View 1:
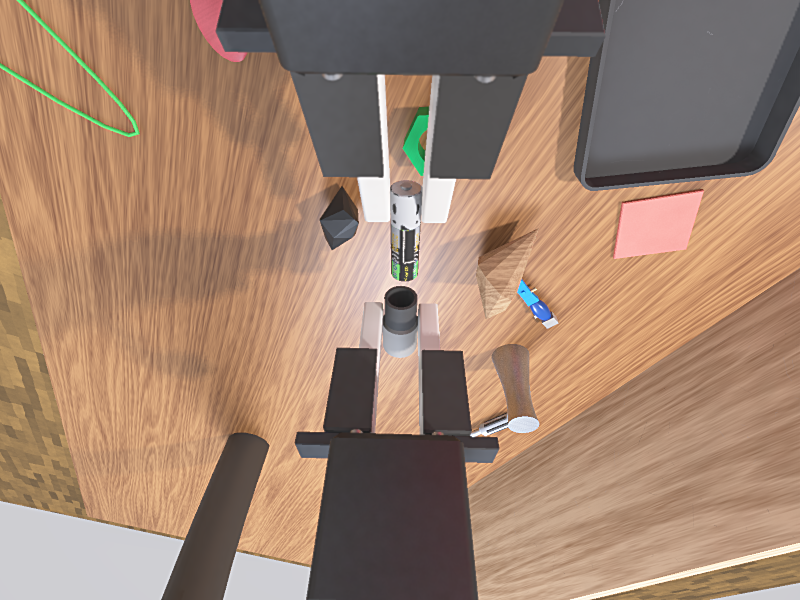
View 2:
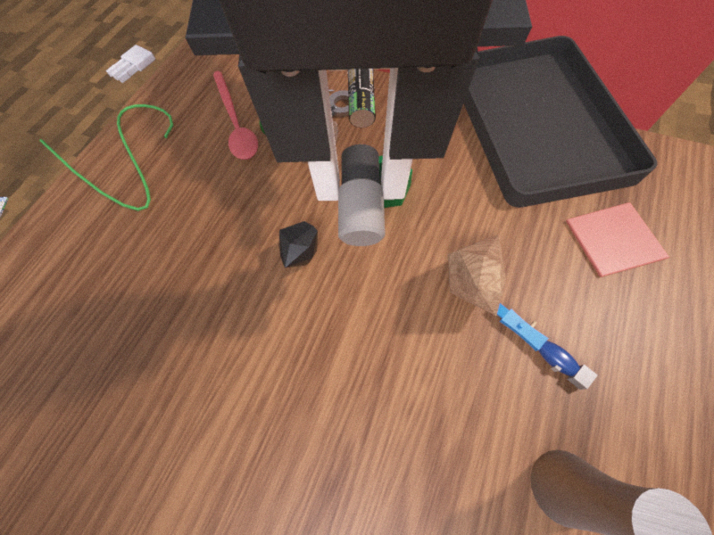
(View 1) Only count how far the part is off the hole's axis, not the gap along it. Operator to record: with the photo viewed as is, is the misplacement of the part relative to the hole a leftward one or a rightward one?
Rightward
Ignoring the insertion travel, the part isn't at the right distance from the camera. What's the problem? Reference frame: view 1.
It's too close to the camera.
